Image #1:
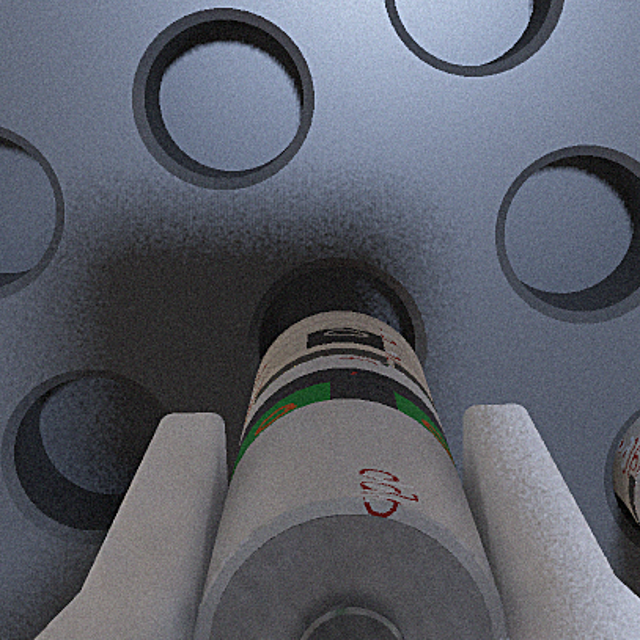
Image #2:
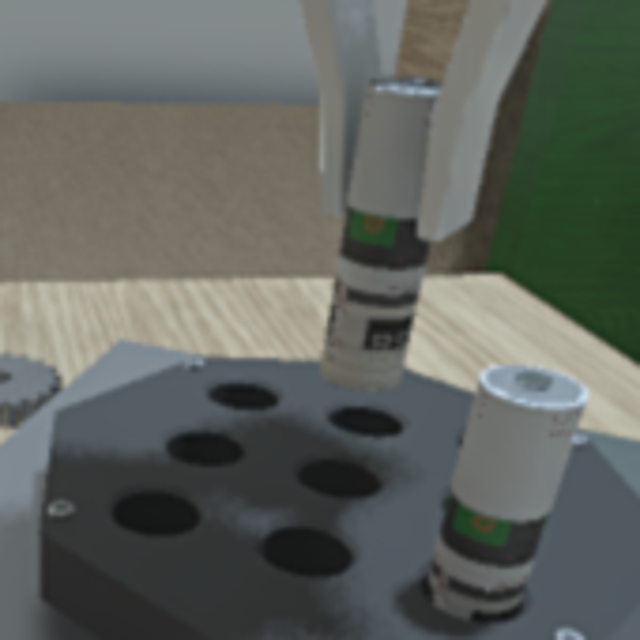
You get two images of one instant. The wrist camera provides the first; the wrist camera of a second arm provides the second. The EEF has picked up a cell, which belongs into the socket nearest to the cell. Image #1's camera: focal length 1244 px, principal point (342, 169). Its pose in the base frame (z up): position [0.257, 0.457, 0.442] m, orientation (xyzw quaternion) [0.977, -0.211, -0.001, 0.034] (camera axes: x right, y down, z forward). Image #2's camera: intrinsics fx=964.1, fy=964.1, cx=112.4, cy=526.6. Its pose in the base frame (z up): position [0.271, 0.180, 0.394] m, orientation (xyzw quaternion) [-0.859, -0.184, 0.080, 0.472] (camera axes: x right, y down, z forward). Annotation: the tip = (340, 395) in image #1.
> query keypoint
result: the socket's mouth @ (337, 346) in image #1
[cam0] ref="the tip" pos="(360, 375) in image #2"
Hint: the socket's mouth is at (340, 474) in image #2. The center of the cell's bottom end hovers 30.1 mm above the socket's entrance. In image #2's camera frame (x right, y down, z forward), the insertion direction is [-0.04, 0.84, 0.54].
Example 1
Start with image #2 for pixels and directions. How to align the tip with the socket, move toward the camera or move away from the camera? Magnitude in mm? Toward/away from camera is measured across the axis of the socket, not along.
toward, 0.2 mm
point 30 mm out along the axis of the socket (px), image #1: (338, 397)
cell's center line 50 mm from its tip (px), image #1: (346, 544)
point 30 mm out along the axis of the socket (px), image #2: (358, 375)
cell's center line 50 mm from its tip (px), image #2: (397, 177)
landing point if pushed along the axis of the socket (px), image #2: (341, 474)
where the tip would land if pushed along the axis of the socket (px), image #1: (338, 344)
